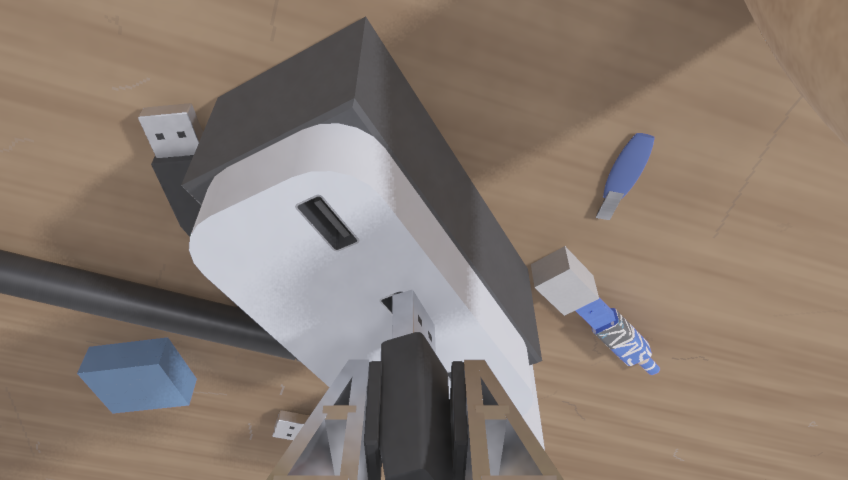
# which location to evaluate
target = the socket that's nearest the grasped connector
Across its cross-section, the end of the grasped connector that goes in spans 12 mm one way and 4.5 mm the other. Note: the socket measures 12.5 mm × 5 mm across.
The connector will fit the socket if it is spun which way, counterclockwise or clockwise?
counterclockwise

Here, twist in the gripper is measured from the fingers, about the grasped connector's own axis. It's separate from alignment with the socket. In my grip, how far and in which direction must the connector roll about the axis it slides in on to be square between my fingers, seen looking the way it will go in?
22° clockwise

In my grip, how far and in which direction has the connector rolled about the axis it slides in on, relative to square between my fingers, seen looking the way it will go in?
22° counterclockwise

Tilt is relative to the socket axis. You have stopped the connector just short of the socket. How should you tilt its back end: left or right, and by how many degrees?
Left, 2°

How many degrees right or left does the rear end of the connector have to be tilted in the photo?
2° left.

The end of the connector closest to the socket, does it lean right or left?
It leans left.

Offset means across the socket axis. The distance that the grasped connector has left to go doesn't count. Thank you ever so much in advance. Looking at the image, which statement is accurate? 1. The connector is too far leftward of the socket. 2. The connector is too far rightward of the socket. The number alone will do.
2

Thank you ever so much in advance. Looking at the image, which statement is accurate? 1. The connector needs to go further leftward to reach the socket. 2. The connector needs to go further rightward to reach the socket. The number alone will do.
1

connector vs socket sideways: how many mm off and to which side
1.5 mm, right

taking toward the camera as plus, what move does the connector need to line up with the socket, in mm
-1.5 mm

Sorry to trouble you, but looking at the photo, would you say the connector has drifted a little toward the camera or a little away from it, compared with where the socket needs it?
toward
